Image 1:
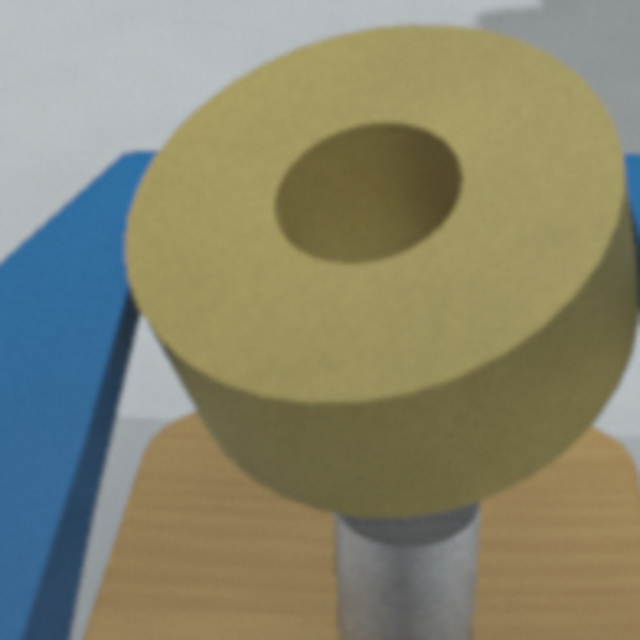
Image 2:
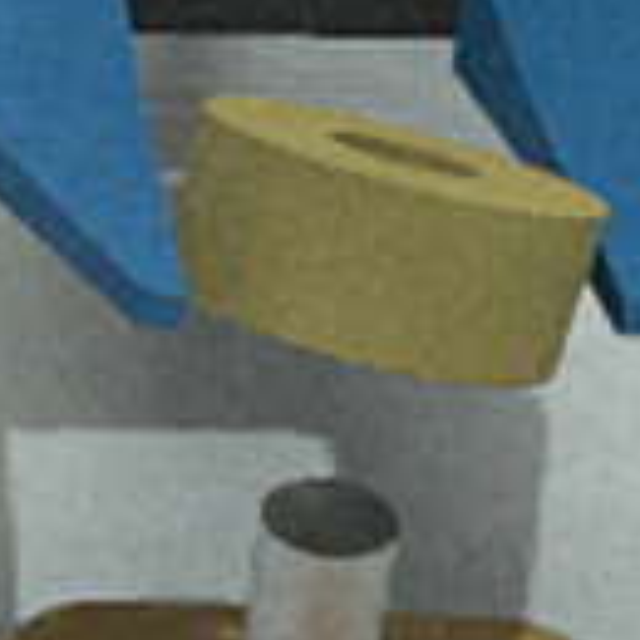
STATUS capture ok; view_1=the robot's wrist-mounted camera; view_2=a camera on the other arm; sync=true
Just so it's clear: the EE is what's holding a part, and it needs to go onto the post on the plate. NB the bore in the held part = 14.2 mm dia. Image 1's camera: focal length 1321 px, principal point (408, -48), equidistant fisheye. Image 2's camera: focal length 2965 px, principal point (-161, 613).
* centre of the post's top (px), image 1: (407, 497)
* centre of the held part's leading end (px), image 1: (409, 319)
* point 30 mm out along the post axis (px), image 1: (411, 217)
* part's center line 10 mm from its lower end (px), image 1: (384, 241)
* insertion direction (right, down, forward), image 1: [-0.01, 0.95, 0.31]
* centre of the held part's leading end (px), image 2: (355, 321)
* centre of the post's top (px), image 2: (329, 517)
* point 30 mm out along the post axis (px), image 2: (370, 248)
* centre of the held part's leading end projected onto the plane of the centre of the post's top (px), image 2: (326, 507)
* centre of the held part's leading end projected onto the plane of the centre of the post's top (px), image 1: (407, 510)
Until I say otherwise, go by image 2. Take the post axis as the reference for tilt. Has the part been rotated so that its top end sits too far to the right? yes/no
yes
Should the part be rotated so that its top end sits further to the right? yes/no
no
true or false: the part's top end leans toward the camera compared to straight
false
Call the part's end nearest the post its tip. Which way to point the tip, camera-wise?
Away from the camera.
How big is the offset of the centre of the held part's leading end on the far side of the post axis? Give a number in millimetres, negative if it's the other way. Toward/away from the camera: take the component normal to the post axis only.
2
